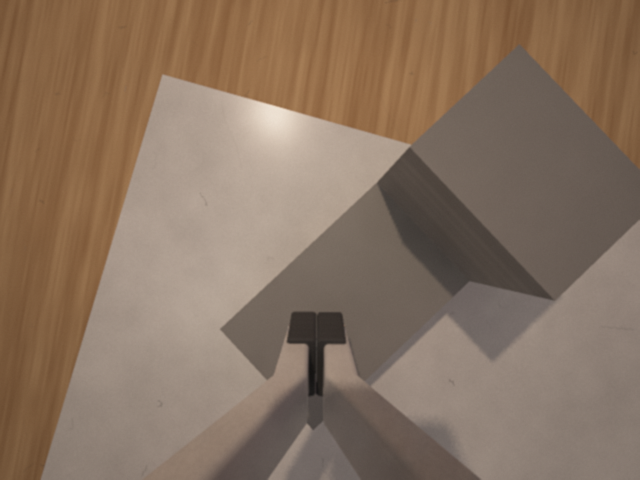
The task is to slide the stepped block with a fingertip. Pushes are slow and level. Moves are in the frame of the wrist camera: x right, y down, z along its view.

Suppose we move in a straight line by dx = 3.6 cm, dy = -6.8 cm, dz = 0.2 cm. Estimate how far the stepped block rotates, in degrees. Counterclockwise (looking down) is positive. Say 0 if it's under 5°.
-22
